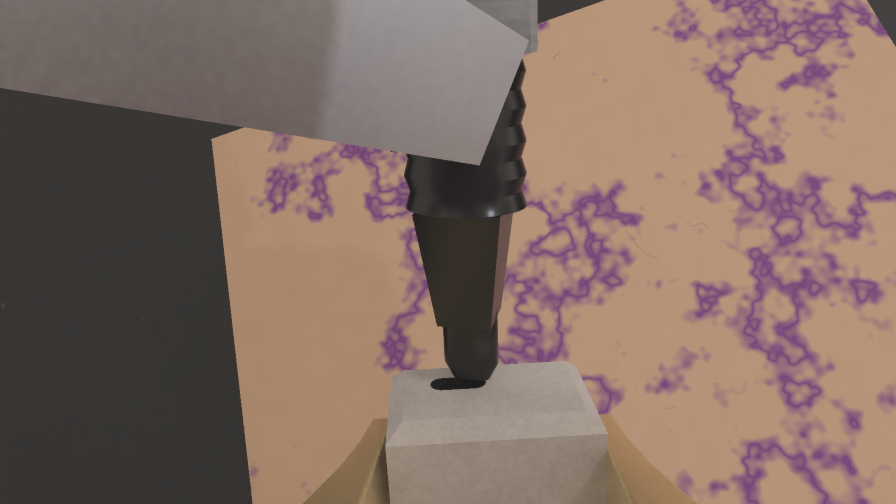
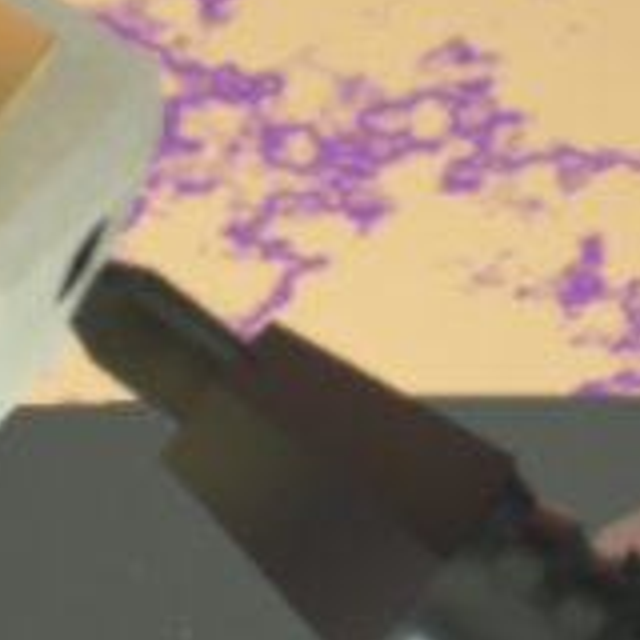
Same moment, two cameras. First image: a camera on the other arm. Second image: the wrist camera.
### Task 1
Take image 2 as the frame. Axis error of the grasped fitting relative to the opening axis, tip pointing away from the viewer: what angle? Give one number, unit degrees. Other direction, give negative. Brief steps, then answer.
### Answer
If it were straight, the grasped fitting would be seen about 81° from end-on
It's seen about 81° from end-on
Its rear end leans 81 - 81 = 0°
Answer: 0
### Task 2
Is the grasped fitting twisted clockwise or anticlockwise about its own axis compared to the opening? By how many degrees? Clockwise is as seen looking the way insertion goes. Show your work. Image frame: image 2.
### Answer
Across its tip, its midline runs from [71, 319] to [105, 260]
Matched to the opening, that would run from [79, 312] to [98, 267]
So it's rolled about 17° clockwise
Answer: clockwise, 17°
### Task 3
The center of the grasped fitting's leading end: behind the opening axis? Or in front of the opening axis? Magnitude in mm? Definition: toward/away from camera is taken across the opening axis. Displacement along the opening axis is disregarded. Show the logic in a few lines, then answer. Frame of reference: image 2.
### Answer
Image 2: tip at [88, 290], opening at [81, 261]
Image 1: tip at [471, 375], opening at [458, 383]
Let g be the gap along the axis, d the offset away from image 2's camera, and s the offset downward in image 2
s ≈ 1.1 mm
In image 2 it looks 1.4 mm out along the axis: 0.99 g + 0.17 d = 1.4
In image 1 it looks 2.0 mm across the axis (right is positive): 0.84 d + 0.54 s = 2.0
Solving: g = 1.1 mm, d = 1.7 mm
Answer: behind, 1.7 mm
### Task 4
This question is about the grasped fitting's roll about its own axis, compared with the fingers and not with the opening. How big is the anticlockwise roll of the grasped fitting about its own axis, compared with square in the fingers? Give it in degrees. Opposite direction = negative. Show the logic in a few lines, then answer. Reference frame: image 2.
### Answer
Across its tip, its midline runs from [71, 319] to [105, 260]
Square in the fingers, that would run from [79, 312] to [98, 267]
So it's rolled about 17° clockwise
Answer: -17
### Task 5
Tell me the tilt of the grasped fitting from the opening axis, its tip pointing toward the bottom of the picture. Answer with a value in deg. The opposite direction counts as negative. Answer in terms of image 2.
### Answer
0
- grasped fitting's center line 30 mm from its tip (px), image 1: [464, 168]
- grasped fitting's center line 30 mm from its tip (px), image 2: [498, 619]
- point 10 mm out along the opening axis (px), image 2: [221, 368]
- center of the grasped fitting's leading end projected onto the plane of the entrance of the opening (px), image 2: [73, 279]
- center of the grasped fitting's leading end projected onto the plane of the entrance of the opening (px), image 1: [472, 382]
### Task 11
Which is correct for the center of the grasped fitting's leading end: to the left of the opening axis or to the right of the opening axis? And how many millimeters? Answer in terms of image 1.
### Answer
right, 2.0 mm
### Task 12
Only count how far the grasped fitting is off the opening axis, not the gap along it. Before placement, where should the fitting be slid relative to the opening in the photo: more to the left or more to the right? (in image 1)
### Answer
It should be slid more to the left.
